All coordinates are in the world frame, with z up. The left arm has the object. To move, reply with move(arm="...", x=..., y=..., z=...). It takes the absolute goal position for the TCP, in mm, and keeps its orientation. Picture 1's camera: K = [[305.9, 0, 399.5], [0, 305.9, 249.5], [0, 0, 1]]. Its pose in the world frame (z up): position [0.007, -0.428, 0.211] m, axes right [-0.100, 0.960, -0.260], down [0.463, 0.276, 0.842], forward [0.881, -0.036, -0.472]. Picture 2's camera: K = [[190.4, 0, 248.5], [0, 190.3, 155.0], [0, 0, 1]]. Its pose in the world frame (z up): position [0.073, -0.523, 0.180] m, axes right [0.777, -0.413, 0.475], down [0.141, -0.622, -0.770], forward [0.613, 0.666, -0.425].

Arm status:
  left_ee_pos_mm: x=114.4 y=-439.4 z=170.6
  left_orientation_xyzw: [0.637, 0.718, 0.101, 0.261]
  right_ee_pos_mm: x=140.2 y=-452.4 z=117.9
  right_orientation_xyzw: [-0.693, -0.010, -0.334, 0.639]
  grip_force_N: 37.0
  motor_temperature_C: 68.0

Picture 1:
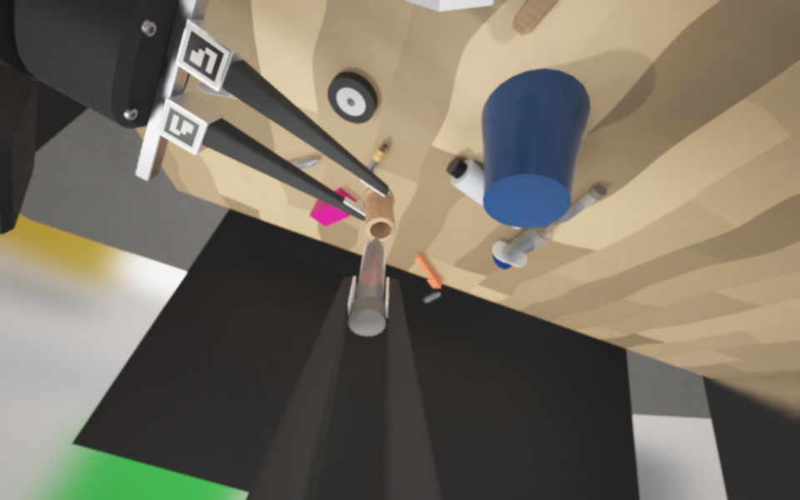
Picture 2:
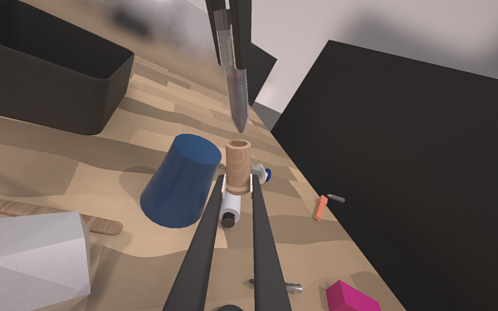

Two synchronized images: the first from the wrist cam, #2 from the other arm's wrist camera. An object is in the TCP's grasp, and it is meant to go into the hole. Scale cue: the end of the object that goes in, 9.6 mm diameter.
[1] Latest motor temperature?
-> 68.0 C
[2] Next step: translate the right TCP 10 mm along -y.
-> move(arm="right", x=140.2, y=-462.4, z=117.9)
